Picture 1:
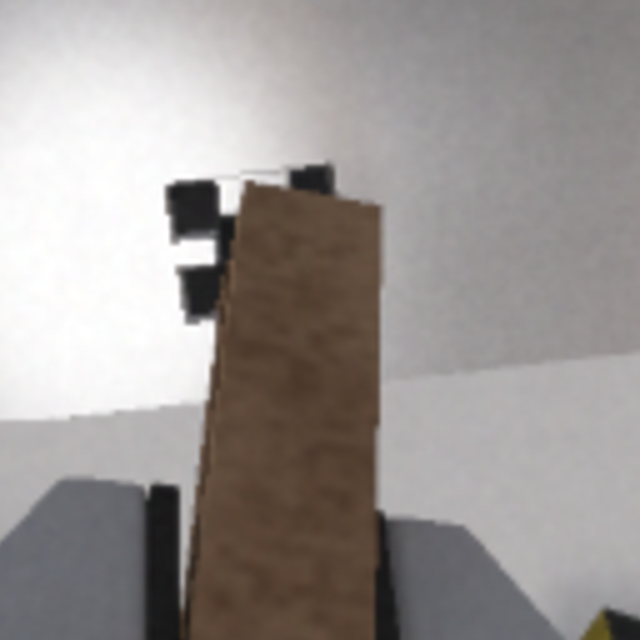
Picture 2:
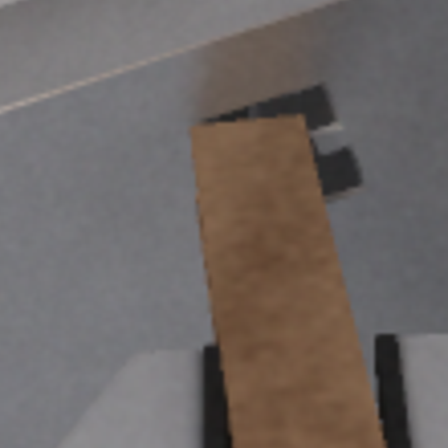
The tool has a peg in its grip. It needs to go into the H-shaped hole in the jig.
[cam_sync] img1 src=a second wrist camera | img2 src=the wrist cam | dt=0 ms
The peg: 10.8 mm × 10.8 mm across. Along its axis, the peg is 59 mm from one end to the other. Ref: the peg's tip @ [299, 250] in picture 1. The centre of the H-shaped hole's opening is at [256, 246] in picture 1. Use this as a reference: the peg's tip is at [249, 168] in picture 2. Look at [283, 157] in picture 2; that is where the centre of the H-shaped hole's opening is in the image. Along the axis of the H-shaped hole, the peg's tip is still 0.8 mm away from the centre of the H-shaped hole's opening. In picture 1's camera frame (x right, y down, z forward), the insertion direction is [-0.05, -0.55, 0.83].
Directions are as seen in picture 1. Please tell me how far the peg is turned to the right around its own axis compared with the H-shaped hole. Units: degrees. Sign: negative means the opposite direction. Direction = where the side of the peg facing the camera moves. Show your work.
Across its tip, its midline runs from [231, 237] to [367, 263]
Matched to the H-shaped hole, that would run from [231, 255] to [369, 245]
So it's rolled about 17° to the right
Answer: 17
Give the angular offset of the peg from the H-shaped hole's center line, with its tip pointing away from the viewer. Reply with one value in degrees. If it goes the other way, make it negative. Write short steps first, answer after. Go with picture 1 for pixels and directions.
If it were straight, the peg would be seen about 32° from end-on
It's seen about 33° from end-on
Its back end leans 33 - 32 = 1° away from the viewer, so its tip points toward the viewer
Answer: -1
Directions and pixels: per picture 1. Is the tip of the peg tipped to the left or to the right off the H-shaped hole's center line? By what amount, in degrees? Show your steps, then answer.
Tip at [299, 250]
30 mm back along its center line: [282, 492]
If it were straight, that would be at [322, 487]
The difference has a component of 40.4 px to the left
At about 14.97 px/mm, that's 40.4 / 14.97 = 2.7 mm
Its back end leans asin(2.7 / 30) = 5° that way, so its tip points to the right
Answer: right, 5°
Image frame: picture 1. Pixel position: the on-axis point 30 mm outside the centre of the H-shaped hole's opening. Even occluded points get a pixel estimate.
[272, 481]
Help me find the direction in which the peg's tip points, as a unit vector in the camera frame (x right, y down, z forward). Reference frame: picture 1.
[0.04, -0.57, 0.82]
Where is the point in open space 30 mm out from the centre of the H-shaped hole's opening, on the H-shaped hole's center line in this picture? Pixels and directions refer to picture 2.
[293, 350]
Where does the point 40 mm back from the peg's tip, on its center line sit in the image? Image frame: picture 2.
[298, 428]
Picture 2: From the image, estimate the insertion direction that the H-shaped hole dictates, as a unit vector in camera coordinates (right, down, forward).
[-0.05, -0.55, 0.83]
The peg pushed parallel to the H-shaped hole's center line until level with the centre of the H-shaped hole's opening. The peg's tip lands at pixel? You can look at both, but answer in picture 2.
[249, 164]
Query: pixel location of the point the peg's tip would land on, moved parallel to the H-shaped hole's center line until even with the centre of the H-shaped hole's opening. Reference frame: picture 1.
[299, 245]
